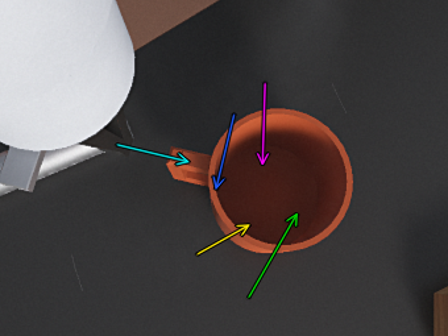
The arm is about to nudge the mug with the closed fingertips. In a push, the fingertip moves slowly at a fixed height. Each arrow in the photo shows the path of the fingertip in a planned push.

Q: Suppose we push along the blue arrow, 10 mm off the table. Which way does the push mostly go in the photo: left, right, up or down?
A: down

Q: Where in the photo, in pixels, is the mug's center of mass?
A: [263, 187]

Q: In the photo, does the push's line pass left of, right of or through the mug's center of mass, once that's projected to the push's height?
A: Left of it

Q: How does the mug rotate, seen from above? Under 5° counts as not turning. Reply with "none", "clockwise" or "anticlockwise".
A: anticlockwise
